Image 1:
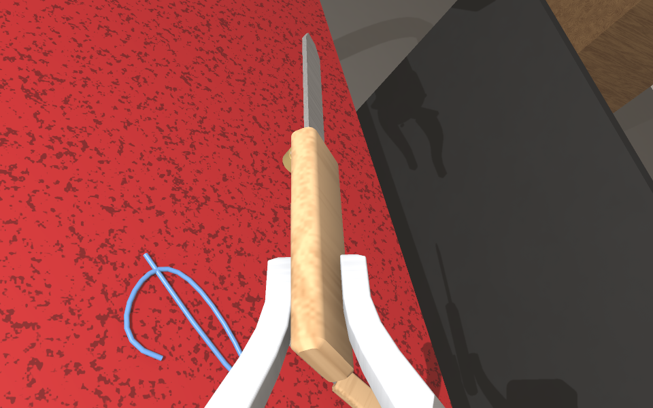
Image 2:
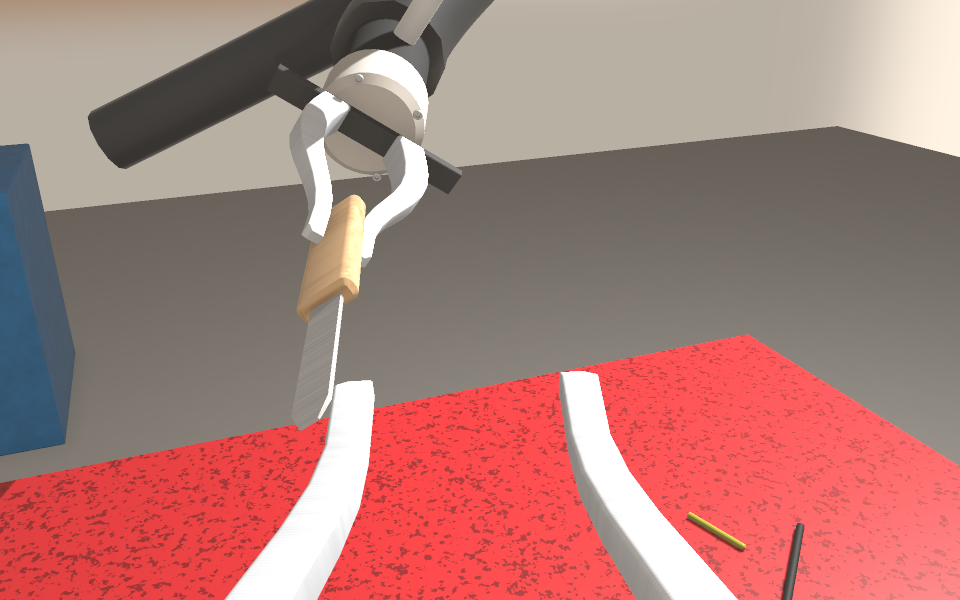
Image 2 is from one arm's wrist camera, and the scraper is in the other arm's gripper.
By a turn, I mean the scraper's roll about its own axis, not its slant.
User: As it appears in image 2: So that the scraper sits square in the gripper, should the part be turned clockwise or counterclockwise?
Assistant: counterclockwise

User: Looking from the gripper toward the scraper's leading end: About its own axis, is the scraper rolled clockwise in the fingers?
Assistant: no

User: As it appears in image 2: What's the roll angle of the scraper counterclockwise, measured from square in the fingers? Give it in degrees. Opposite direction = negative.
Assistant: -24.2
